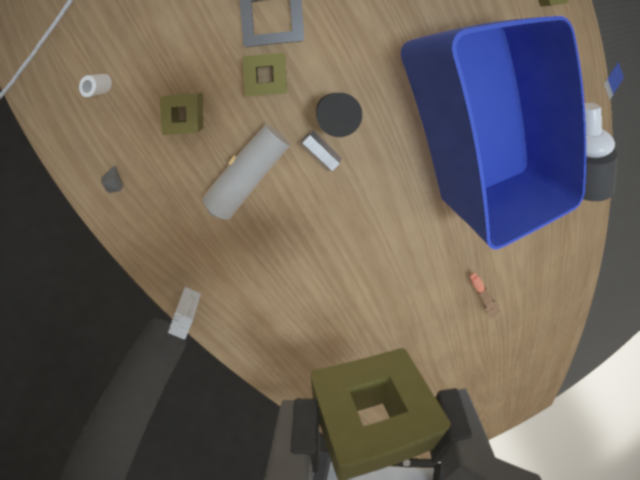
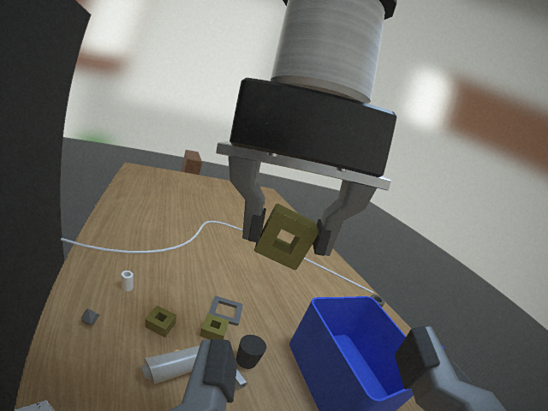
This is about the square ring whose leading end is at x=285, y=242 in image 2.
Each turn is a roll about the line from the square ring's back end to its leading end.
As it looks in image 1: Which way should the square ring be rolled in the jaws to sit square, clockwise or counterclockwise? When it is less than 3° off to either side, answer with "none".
clockwise
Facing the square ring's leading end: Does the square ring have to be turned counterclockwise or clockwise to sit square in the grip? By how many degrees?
15.2° counterclockwise
